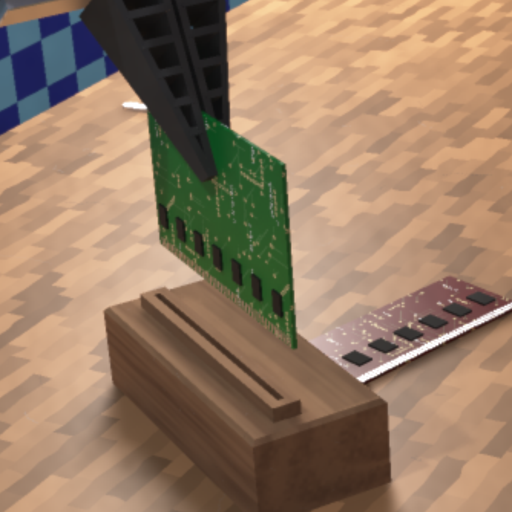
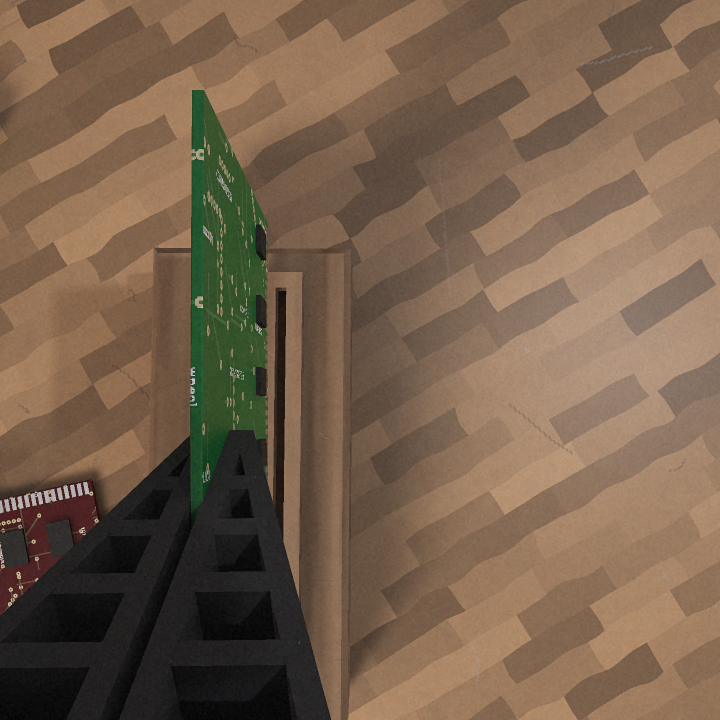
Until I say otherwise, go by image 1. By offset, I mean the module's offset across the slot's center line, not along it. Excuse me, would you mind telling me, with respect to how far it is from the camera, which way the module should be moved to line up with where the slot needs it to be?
Farther from the camera

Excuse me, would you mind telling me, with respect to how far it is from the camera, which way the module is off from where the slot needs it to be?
Too near the camera

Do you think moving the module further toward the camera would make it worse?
Yes

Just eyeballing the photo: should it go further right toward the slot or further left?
It should go further left.

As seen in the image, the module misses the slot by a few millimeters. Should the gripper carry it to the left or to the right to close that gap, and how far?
To the left, 5.0 mm

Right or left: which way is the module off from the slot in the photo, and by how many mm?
Right, 5.0 mm
